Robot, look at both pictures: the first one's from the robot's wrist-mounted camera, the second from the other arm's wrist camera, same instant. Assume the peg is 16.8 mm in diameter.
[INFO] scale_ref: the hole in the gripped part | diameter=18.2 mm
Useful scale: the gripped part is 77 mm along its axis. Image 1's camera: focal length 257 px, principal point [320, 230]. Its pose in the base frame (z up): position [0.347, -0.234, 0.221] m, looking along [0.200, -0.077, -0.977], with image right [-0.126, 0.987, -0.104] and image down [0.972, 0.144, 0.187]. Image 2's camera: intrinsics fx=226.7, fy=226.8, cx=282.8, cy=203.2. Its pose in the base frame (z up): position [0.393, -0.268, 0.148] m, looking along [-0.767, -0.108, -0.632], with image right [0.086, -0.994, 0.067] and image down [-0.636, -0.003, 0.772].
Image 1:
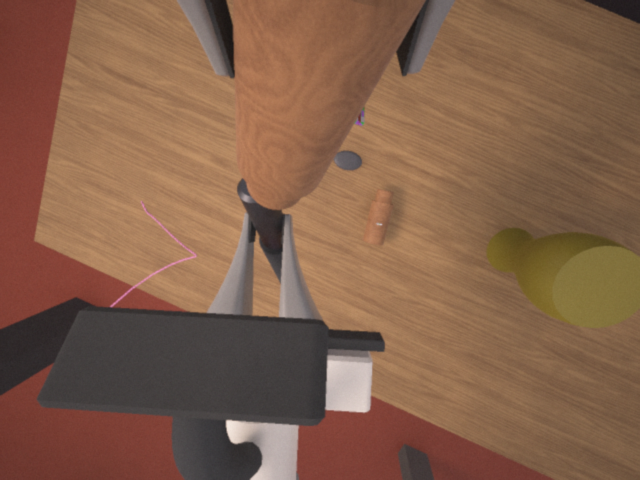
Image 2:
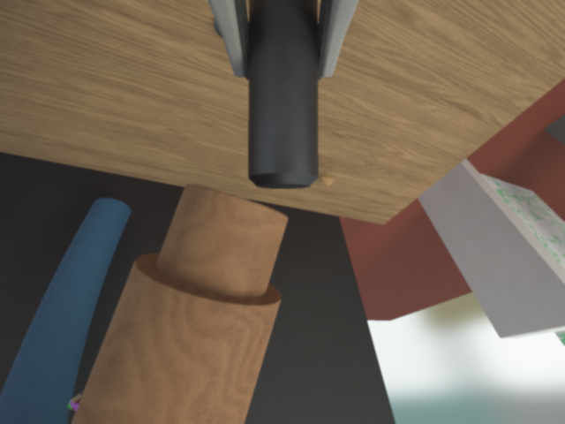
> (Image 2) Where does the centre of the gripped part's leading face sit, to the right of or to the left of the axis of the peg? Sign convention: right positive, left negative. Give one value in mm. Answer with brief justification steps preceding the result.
Leading end at [239, 202], peg at [283, 186]
Gap along the axis ≈ 3.8 mm
Pushed straight on, it lands at [239, 185]
Its miss has a component of 44.0 px left
Scale that way ≈ 4.24 px/mm
Offset = 44.0 / 4.24 = 10.4 mm
Final answer: -10.4

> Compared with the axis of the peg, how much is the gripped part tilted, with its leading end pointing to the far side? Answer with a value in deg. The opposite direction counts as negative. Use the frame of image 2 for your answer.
5

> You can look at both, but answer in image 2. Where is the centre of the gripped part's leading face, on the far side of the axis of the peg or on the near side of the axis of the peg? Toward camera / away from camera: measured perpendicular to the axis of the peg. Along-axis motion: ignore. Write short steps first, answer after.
Image 2: leading end at [239, 202], peg at [283, 186]
Image 1: leading end at [276, 183], peg at [254, 184]
Let g be the gap along the axis, d the offset away from image 2's camera, and s the offset to the right in image 2
s ≈ -10.4 mm
In image 2 it looks 3.6 mm out along the axis: 0.99 g + 0.1 d + 0.01 s = 3.6
In image 1 it looks -2.5 mm out along the axis: 0.63 g + 0.66 d + 0.41 s = -2.5
Solving: g = 3.8 mm, d = -1.0 mm
Final answer: Near side

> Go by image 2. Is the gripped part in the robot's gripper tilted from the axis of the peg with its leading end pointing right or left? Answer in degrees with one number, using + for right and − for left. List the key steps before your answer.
Leading end at [239, 202]
30 mm back along its center line: [194, 334]
If it were straight, that would be at [238, 333]
The difference has a component of 42.3 px left
At about 4.63 px/mm, that's 42.3 / 4.63 = 9.1 mm
Its tail end leans asin(9.1 / 30) = 18° that way, so its leading end points right
Final answer: 18

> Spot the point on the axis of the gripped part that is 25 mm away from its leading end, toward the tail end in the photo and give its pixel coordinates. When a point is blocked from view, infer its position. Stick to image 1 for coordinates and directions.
[285, 147]

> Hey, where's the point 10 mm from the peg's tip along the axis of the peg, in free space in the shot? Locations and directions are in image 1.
[249, 169]

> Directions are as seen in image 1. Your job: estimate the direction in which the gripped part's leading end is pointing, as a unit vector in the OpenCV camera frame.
[-0.28, 0.32, 0.90]

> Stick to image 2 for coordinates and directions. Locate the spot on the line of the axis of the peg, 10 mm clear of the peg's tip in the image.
[283, 228]

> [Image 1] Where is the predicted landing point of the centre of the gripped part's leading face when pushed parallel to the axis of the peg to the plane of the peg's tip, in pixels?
[277, 189]

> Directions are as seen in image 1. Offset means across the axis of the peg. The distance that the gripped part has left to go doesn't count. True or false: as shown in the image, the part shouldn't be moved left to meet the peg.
False

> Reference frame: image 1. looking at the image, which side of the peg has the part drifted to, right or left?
right
